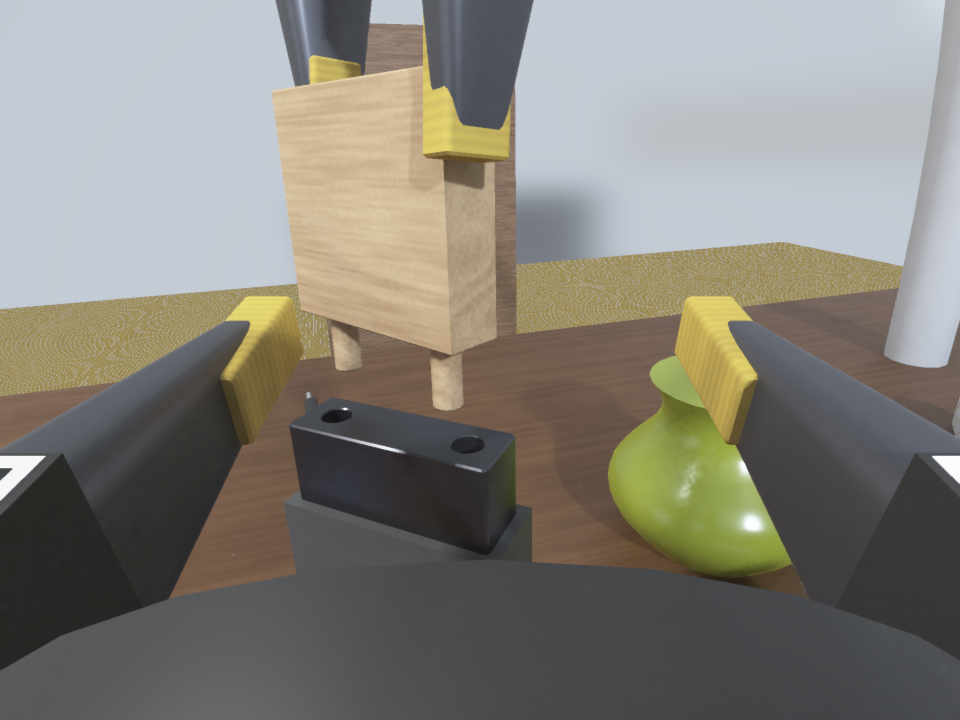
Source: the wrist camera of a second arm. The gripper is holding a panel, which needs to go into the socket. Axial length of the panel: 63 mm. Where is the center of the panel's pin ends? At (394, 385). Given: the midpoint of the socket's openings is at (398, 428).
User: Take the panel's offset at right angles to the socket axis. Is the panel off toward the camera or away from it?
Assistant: away
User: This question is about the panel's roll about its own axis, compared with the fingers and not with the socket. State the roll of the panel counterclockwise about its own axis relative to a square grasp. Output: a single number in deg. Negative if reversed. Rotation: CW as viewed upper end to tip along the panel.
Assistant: 15
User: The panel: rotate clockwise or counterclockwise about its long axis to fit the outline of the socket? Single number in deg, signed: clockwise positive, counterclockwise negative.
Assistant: -16
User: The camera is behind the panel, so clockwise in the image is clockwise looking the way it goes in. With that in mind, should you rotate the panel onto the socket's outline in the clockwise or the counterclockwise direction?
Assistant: Rotate it in the counterclockwise direction.
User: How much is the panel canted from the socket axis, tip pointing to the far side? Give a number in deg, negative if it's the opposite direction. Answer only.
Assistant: -1
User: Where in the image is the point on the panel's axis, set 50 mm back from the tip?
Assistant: (375, 152)
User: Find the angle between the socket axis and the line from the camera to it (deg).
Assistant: 62 degrees
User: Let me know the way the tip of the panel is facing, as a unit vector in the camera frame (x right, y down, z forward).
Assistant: [0.02, 0.94, 0.34]
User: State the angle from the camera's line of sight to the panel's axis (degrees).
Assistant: 67 degrees
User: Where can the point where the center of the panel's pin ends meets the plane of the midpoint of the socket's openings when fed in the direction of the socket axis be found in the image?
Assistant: (397, 416)
